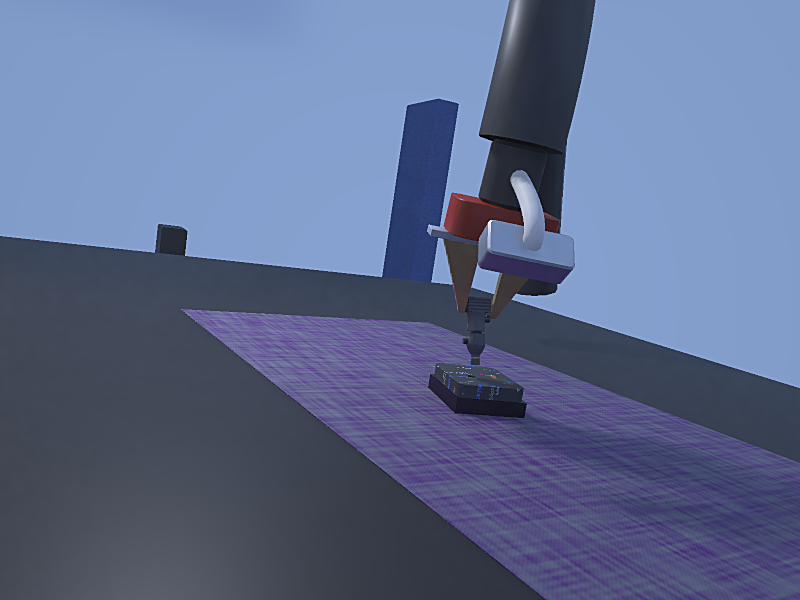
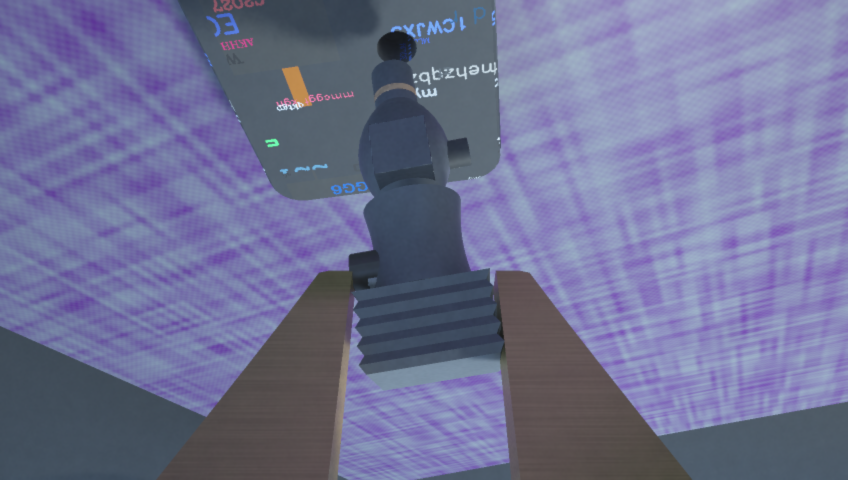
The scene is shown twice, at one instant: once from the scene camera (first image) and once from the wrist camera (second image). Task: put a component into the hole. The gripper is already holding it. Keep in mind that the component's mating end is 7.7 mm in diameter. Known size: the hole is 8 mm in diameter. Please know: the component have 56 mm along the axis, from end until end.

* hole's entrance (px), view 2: [396, 48]

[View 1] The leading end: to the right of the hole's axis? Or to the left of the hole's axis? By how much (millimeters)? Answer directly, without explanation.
right, 1.8 mm
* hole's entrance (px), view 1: [471, 376]

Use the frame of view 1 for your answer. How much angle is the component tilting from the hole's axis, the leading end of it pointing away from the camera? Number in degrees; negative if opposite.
-11

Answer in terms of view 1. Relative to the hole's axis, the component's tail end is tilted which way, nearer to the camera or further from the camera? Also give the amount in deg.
further, 11 degrees
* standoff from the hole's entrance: 10.6 mm
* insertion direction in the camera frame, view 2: [-0.06, -0.81, 0.59]
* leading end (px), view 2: [391, 73]

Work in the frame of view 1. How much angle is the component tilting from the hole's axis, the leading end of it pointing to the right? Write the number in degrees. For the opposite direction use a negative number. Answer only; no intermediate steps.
8

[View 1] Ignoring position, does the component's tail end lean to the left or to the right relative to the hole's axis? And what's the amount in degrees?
left, 8 degrees
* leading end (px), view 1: [475, 364]
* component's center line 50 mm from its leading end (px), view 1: [476, 304]
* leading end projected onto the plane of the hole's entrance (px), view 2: [390, 37]
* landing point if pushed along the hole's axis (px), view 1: [473, 377]

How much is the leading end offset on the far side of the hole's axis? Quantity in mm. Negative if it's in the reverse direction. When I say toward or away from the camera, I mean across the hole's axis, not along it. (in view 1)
-2.1

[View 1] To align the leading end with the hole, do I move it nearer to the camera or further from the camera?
further
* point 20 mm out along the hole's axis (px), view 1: [475, 353]
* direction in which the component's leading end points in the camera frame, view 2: [-0.14, -0.91, 0.40]

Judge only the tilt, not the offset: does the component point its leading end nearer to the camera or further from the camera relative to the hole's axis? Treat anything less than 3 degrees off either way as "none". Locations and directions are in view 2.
nearer

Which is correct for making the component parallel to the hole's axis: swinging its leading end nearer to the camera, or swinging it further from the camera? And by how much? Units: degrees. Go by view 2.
further, 13 degrees

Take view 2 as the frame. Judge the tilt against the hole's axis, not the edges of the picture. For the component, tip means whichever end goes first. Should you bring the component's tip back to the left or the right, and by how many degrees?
The right, 5°

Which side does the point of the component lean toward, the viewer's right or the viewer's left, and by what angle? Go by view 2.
The viewer's left, 5°

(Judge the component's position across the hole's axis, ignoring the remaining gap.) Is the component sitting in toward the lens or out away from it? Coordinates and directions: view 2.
in

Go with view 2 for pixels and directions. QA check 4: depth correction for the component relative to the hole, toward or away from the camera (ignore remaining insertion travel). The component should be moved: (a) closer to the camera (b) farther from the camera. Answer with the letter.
b
